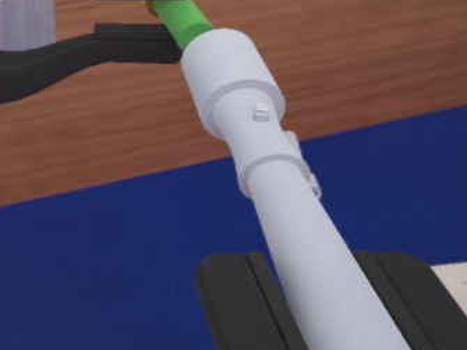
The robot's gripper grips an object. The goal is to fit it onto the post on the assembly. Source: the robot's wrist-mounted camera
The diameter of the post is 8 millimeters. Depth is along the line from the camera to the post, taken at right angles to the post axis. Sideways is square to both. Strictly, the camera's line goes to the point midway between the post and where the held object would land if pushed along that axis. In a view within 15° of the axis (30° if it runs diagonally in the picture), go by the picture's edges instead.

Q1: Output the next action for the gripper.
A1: Tilt the object's rear end 7 deg to the right and 2 deg toward the viewer, pivoting on its leading end. Move the object 1 mm to the left and 1 mm toward the viewer. Then slide it straight on.
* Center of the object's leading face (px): x=217, y=58
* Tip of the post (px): x=197, y=39
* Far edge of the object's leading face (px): x=234, y=81
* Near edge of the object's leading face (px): x=200, y=33
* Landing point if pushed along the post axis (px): x=205, y=41
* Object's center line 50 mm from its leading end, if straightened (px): x=360, y=253
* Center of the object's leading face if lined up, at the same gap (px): x=209, y=56
